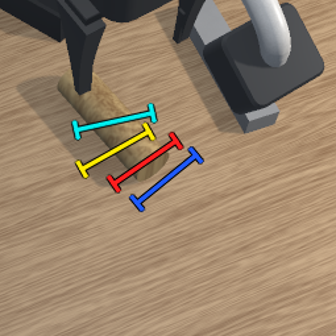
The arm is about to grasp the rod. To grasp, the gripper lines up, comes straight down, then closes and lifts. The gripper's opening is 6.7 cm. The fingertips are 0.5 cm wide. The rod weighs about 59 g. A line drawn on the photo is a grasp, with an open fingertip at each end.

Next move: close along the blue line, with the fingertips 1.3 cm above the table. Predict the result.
The fingers miss it, and close on air.
